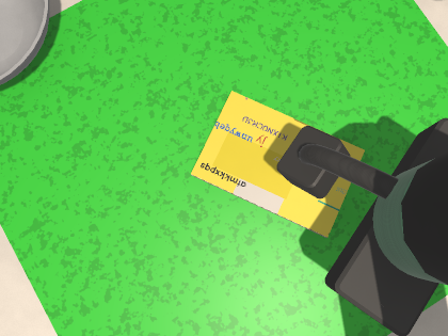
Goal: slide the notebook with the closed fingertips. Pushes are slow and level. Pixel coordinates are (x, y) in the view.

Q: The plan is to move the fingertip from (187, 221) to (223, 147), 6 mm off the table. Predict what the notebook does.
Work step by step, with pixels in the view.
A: In the view, it goes mostly up.
The center of mass is at (278, 163).
The push's line passes left of the center of mass.
Pushing up, left of the center of mass, turns it clockwise.
Answer: It slides, and turns clockwise by about 25° (seen from above).
